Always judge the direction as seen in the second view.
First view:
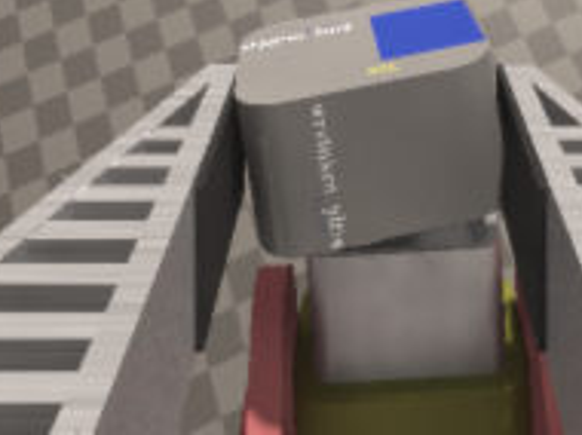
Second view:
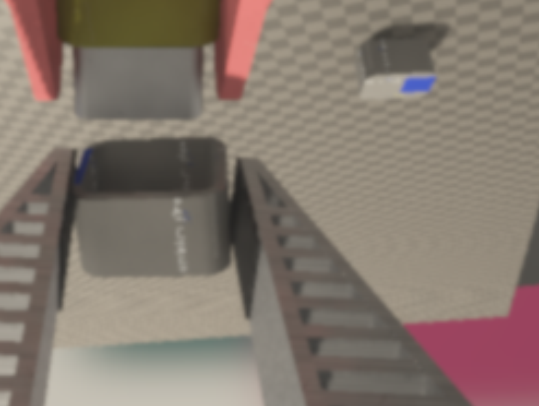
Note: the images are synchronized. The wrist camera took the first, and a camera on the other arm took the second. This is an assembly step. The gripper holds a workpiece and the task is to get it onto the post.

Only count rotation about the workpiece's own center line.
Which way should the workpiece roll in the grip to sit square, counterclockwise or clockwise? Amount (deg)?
Counterclockwise, 6°
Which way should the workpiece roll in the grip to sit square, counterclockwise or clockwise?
Counterclockwise
